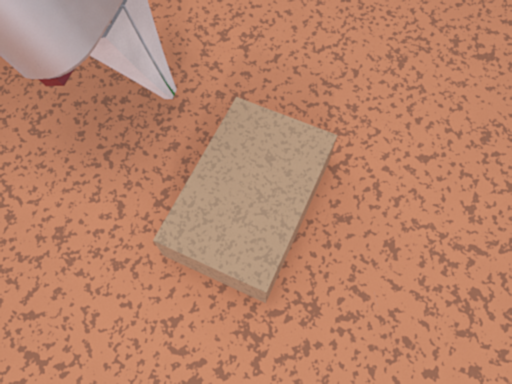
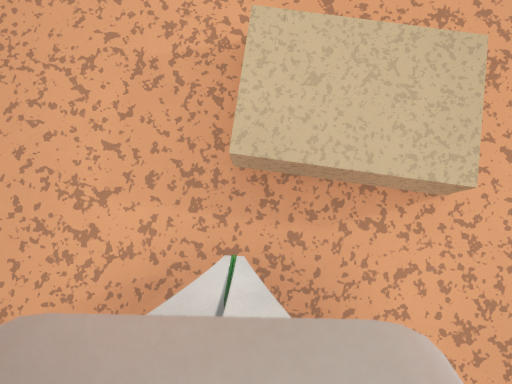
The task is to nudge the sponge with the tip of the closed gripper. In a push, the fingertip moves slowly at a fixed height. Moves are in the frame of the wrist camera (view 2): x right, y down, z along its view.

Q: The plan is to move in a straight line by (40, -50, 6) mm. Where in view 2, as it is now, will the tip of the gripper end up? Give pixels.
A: (329, 139)

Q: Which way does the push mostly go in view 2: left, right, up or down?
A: up

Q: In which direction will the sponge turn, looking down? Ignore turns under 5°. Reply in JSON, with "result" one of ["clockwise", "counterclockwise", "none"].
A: {"result": "none"}

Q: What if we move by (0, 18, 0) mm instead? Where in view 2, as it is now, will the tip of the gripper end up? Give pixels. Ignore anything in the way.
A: (234, 305)

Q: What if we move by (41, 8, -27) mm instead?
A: (351, 297)

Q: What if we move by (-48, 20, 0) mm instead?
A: (116, 310)
